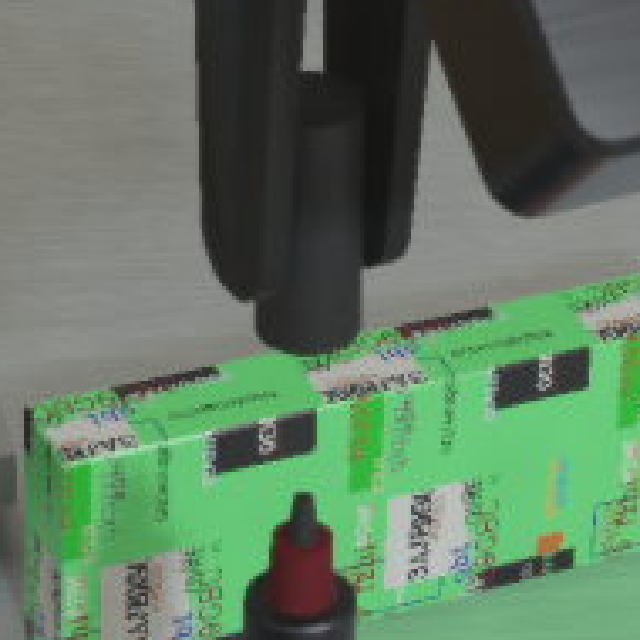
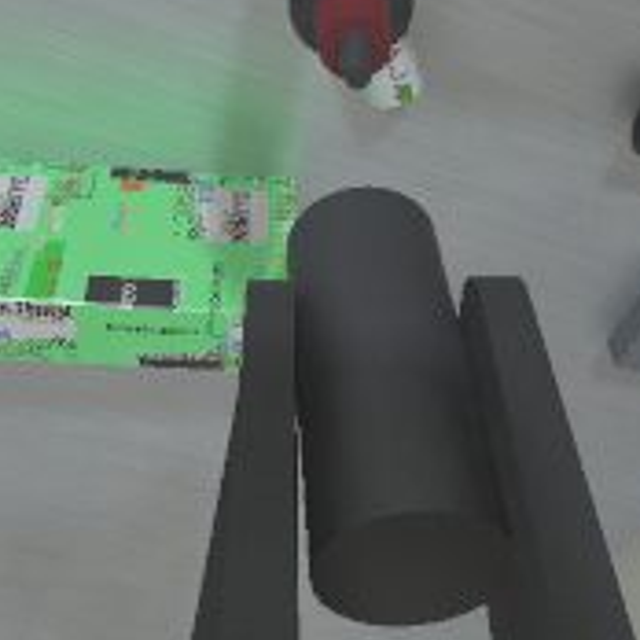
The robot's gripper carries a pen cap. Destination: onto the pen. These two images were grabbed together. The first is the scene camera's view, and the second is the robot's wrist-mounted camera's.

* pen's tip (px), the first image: x=303, y=497
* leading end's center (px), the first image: x=308, y=326
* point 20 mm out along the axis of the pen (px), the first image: x=308, y=381
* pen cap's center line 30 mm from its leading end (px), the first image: x=309, y=148
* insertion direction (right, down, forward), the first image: [-0.07, 0.90, 0.42]
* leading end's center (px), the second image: x=360, y=245
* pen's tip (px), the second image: x=358, y=78
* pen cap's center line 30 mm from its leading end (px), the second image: x=399, y=485
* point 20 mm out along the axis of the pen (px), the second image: x=368, y=180
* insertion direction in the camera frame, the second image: [0.00, -0.69, 0.73]
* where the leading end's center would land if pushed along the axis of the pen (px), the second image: x=348, y=96
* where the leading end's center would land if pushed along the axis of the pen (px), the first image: x=302, y=486
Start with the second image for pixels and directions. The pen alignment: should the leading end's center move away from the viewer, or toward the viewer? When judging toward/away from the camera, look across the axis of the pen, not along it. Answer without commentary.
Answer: toward
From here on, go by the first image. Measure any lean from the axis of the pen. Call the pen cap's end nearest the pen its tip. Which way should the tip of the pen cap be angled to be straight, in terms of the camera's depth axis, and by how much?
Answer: Toward the camera, 3°
